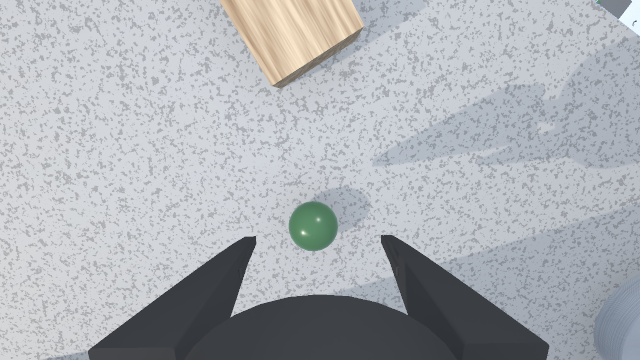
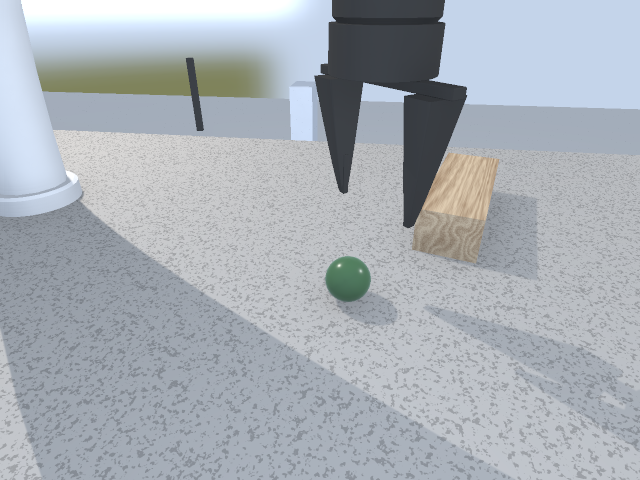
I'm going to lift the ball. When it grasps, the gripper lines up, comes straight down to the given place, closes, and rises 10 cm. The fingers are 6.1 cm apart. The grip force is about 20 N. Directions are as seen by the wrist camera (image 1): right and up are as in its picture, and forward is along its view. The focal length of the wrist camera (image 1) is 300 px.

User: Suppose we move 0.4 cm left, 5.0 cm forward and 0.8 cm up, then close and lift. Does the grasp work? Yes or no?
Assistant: No
